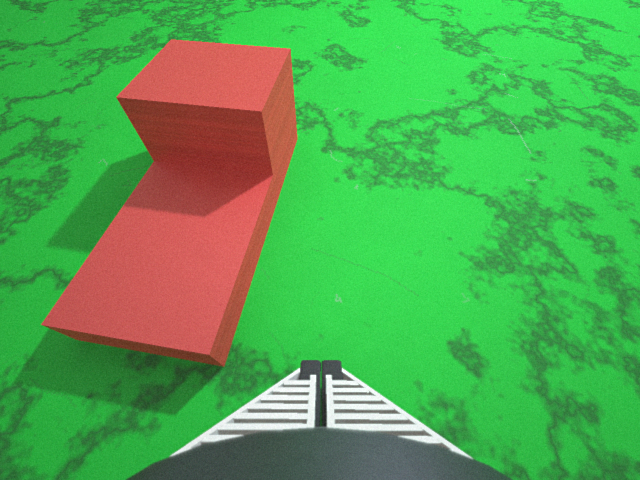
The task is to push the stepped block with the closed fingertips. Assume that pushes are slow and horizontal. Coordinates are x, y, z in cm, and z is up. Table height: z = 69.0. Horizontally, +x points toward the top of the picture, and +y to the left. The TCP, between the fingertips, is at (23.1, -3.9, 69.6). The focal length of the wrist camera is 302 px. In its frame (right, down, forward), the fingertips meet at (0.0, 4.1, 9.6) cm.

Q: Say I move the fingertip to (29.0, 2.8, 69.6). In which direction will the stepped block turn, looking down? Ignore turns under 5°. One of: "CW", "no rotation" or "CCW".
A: CW
